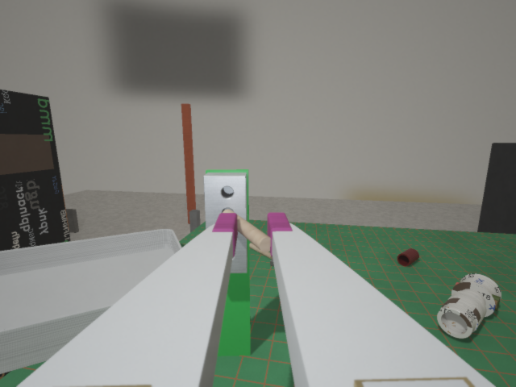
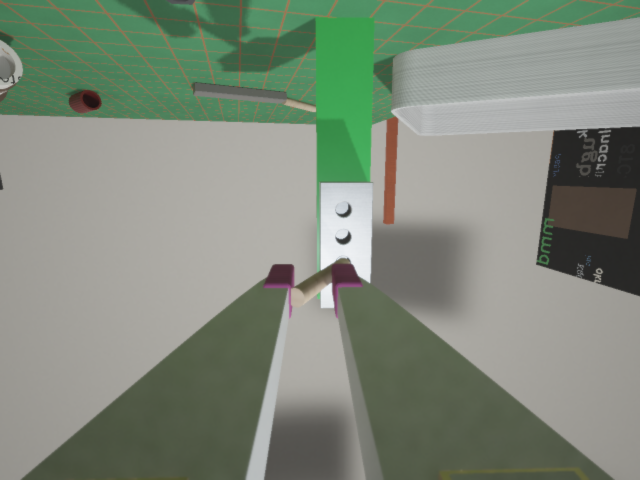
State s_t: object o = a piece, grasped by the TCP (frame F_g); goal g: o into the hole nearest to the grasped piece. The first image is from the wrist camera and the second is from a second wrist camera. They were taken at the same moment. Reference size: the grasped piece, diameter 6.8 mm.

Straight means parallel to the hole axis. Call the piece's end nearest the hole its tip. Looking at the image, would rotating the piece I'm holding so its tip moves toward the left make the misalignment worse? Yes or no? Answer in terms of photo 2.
No
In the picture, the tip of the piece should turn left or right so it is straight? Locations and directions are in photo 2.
left
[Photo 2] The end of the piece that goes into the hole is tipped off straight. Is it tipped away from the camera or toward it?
away
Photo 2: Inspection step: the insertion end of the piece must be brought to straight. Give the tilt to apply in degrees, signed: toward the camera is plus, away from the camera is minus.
9°
